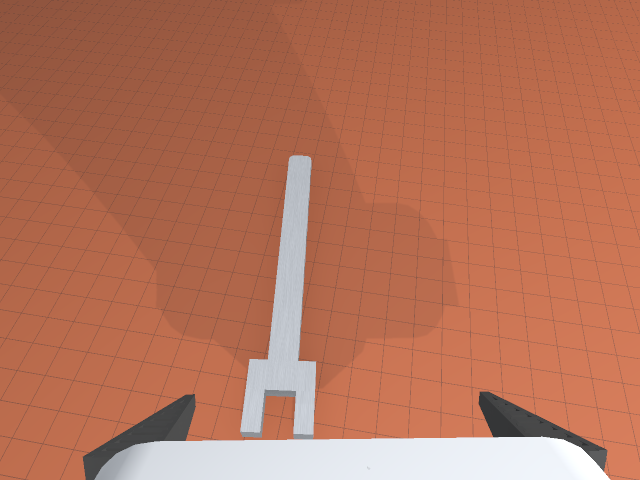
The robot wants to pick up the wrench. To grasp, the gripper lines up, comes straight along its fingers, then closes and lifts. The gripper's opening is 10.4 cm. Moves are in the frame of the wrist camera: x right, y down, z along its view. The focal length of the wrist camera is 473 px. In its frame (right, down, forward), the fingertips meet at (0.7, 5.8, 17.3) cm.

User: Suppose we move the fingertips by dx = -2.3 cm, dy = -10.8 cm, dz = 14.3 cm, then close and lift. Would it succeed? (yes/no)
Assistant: no

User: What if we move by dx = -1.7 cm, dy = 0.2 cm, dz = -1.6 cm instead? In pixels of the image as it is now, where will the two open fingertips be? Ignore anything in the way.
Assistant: (130, 423) and (444, 420)

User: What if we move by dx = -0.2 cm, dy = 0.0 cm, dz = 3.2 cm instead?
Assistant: (211, 375) and (450, 373)

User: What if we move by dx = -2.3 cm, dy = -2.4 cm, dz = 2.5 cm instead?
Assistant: (155, 321) and (403, 319)
